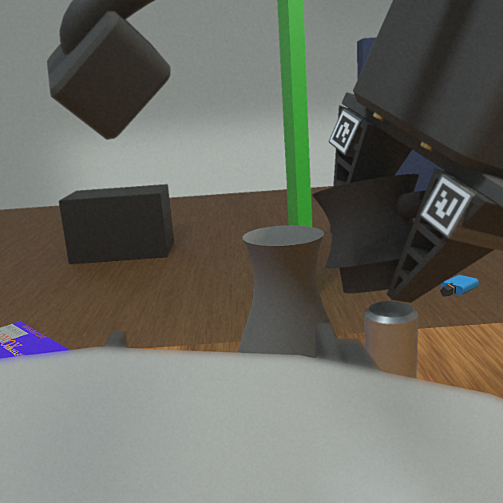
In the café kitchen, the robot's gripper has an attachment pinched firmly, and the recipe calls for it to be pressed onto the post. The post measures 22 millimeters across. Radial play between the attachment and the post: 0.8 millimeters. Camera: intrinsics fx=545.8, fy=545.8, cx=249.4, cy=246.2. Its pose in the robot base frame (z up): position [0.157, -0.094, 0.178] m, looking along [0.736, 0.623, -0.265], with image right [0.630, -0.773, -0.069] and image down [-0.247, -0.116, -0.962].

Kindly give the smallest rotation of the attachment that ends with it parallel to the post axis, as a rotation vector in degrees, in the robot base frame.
[15, -9, 0]

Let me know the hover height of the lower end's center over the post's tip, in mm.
7.3 mm

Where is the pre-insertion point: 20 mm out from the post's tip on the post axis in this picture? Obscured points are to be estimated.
(390, 263)

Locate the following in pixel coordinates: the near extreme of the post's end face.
(391, 317)

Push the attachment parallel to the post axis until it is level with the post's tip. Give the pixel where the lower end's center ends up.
(382, 302)

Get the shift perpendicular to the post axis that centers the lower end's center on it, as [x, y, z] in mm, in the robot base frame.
[-4.8, -6.3, 0.0]

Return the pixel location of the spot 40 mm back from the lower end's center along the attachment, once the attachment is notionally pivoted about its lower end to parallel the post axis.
(381, 195)

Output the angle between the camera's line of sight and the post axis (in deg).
68°

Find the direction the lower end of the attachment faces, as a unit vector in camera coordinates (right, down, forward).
[0.17, 0.99, -0.02]

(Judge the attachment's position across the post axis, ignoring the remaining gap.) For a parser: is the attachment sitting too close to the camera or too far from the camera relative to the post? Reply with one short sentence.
It is too far from the camera.

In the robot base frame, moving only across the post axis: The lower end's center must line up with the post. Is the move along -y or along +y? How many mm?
-y, 6.3 mm

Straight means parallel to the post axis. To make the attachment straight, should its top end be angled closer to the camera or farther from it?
It should be angled closer to the camera.

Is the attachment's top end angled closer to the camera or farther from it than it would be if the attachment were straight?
It's angled farther from the camera.

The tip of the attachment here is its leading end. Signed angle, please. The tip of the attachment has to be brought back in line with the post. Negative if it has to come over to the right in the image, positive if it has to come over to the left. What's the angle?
9°

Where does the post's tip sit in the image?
(390, 308)
